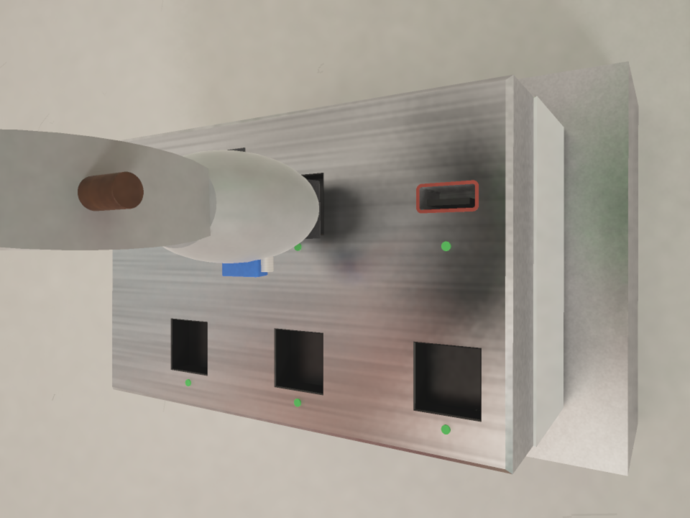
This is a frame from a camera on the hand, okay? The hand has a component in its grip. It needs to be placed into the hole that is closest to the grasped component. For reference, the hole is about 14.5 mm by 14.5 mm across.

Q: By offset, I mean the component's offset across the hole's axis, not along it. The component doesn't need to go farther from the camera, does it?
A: Yes, it does.

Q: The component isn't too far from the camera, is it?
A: No, it isn't.

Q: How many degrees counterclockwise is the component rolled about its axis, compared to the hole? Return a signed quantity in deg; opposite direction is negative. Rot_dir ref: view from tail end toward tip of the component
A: +0.1

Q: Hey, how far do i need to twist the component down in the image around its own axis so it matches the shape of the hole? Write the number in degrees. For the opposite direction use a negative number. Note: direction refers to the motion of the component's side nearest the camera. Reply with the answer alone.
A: +0.1

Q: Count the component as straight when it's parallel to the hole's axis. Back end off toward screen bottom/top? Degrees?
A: Toward screen bottom, 2.1°

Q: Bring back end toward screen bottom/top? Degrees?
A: Toward screen top, 2.1°
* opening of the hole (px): [298, 205]
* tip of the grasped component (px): [298, 211]
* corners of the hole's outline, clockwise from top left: [275, 178], [322, 174], [322, 233], [275, 234]
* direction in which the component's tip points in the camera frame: [0.53, -0.03, 0.85]
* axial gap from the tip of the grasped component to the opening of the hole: 3.4 mm
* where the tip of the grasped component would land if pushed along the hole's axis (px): [306, 211]
